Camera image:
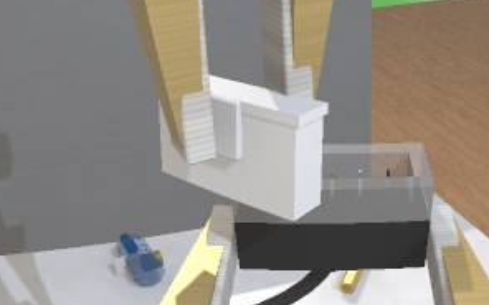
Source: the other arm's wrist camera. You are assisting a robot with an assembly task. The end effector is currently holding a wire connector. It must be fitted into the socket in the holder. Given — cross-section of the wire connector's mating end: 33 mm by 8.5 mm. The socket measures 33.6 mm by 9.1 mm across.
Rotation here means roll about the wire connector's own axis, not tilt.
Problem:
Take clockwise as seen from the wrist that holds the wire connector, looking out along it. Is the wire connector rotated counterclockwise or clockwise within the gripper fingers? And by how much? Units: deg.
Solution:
Counterclockwise, 26 degrees
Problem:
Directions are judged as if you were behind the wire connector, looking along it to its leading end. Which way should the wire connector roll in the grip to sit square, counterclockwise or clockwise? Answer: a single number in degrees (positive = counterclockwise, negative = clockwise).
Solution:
-26
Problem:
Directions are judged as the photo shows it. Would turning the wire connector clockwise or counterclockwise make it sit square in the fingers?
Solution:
Clockwise
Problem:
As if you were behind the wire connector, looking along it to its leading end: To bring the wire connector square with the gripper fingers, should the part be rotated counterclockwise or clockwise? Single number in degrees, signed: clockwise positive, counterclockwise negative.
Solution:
26
